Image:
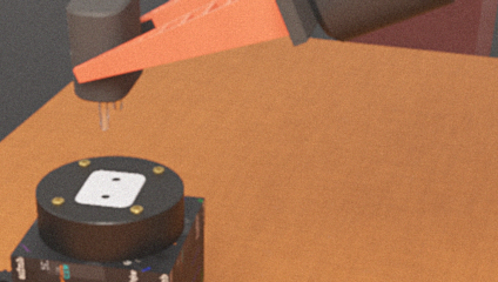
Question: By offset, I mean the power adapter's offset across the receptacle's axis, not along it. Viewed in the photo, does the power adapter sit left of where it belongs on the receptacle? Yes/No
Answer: No
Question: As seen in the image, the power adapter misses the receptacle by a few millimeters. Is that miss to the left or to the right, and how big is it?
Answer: To the right, 1.7 mm
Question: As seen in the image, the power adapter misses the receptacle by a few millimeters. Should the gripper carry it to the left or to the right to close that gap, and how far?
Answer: To the left, 1.7 mm
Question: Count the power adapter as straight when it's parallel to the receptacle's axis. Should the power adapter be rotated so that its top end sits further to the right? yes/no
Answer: yes
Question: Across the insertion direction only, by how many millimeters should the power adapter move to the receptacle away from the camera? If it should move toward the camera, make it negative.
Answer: +3.9 mm
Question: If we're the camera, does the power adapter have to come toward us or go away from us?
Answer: away from us
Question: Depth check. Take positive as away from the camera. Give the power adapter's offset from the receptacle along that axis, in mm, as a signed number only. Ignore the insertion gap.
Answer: -3.9
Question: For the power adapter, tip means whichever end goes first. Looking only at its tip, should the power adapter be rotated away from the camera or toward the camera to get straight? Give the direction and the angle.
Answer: Toward the camera, 5°
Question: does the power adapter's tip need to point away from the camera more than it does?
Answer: no
